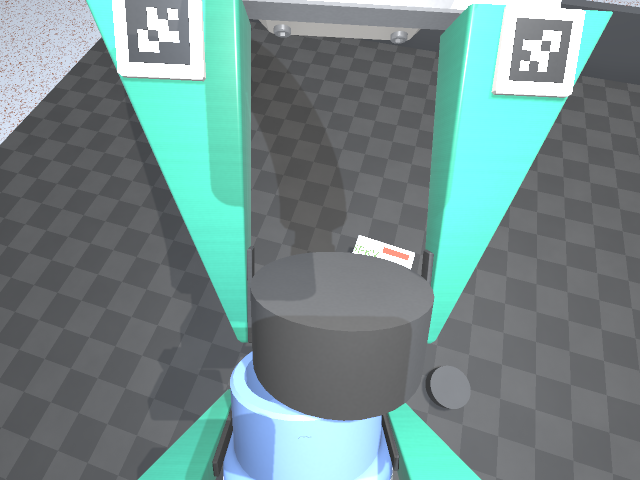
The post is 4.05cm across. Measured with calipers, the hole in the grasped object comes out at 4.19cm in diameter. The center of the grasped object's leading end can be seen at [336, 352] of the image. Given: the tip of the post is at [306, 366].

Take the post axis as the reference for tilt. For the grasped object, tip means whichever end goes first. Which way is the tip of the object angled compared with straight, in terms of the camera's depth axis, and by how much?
Away from the camera, 9°

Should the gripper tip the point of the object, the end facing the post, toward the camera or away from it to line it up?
Toward the camera

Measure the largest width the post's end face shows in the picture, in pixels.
145 px

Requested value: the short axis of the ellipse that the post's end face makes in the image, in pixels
78 px

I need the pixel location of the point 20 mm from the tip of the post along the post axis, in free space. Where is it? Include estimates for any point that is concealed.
[304, 296]

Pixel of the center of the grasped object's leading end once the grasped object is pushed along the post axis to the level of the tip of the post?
[336, 366]

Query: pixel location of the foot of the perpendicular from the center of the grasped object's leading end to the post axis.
[306, 353]
